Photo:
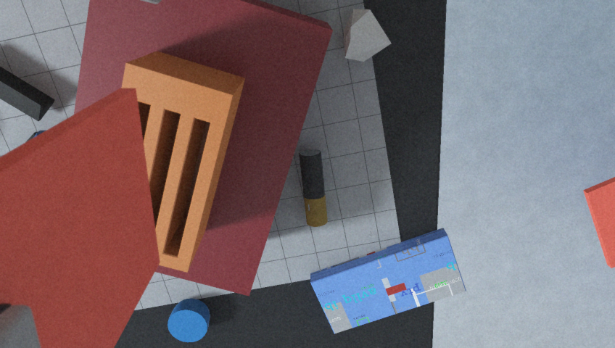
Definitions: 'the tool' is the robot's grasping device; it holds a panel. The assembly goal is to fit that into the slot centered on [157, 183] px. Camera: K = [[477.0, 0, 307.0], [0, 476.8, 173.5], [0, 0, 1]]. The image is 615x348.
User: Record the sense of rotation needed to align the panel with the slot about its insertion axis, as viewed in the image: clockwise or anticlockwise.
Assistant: clockwise
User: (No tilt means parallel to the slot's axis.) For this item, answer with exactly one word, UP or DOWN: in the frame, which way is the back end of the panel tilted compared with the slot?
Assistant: DOWN
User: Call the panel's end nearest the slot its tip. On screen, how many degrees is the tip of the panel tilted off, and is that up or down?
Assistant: 2°, up
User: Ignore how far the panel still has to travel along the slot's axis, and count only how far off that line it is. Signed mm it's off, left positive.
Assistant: -7.9 mm
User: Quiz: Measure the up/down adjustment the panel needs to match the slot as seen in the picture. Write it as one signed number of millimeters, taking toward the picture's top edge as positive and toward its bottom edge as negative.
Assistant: -16.4 mm
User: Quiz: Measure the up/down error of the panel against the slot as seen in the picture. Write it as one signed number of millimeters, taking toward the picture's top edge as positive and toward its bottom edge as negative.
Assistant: +16.4 mm
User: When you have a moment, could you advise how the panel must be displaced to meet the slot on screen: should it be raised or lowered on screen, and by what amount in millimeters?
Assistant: Lowered, 16.4 mm
